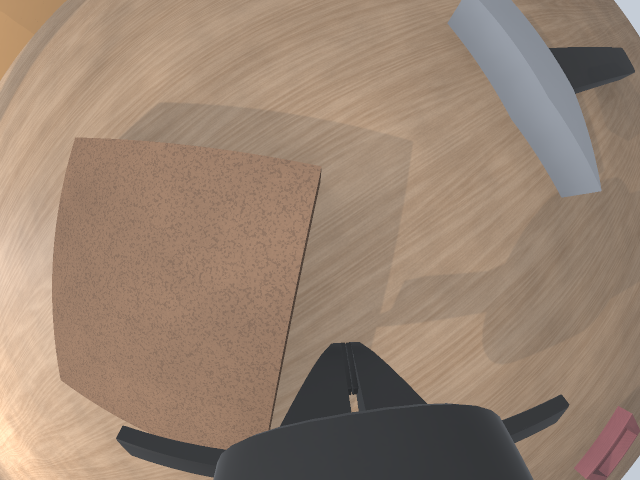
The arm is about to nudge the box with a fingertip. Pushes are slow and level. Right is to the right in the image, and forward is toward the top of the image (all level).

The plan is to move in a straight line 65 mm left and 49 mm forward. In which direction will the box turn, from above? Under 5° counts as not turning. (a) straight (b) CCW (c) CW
b

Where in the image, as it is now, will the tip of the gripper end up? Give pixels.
(178, 218)

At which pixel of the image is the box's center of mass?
(152, 301)
